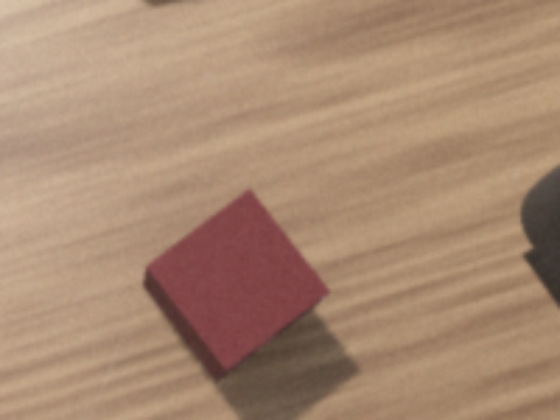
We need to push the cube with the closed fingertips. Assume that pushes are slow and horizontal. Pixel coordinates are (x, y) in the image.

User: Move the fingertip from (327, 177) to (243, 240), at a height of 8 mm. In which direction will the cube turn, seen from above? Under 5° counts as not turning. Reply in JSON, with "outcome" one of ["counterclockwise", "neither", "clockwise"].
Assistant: {"outcome": "counterclockwise"}
